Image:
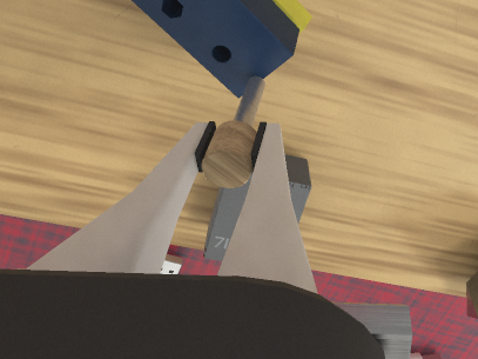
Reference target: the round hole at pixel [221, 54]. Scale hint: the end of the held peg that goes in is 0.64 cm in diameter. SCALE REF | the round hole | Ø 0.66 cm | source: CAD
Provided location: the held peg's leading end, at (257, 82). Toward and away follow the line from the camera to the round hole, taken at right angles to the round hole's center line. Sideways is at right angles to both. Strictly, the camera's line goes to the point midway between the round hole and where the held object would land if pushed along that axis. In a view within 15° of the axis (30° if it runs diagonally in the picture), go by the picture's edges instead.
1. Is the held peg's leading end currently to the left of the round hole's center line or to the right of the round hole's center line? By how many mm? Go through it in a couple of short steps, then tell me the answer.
Tip at (257, 82), round hole at (221, 54)
Gap along the axis ≈ 0.2 mm
Pushed straight in, it lands at (257, 82)
Its miss has a component of 44.1 px to the right
Scale that way ≈ 2.8 px/mm
Offset = 44.1 / 2.8 = 15.8 mm
Answer: Right, 15.8 mm
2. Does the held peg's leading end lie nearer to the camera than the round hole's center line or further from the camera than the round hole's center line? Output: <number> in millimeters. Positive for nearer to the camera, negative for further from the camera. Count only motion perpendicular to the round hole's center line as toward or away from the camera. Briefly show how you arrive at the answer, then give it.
Tip at (257, 82), round hole at (221, 54)
Gap along the axis ≈ 0.2 mm
Pushed straight in, it lands at (257, 82)
Its miss has a component of 11.0 px further from the camera
Scale that way ≈ 2.37 px/mm
Offset = 11.0 / 2.37 = 4.6 mm
Answer: -4.6
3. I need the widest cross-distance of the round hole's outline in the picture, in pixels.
19 px
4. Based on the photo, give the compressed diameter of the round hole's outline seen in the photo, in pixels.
16 px
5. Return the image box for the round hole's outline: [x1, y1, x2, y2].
[212, 46, 230, 62]
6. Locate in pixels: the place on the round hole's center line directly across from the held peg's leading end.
(221, 54)
